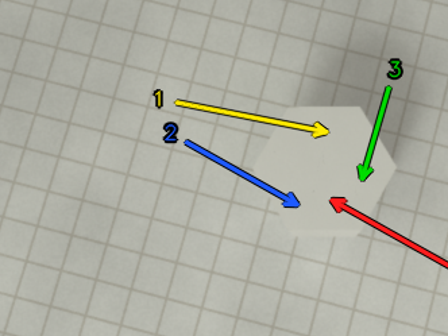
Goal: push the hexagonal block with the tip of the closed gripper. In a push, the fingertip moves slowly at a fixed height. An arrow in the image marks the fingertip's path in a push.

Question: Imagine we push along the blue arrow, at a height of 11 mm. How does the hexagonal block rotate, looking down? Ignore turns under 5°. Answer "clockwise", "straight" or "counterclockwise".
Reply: counterclockwise
